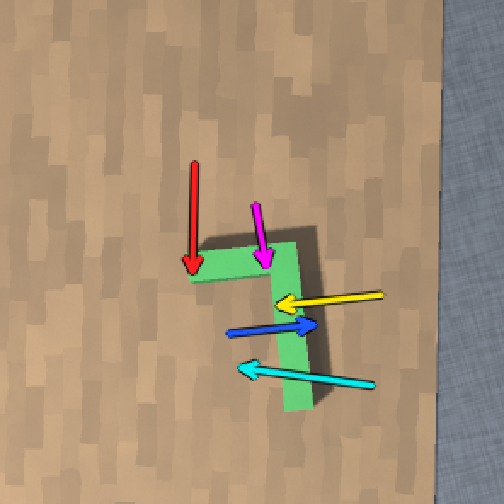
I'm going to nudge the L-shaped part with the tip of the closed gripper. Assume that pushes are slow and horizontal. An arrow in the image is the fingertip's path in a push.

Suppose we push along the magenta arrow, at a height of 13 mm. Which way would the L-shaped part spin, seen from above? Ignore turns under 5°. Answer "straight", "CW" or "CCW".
straight

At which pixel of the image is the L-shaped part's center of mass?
(270, 306)

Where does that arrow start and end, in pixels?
From (255, 205) to (266, 265)
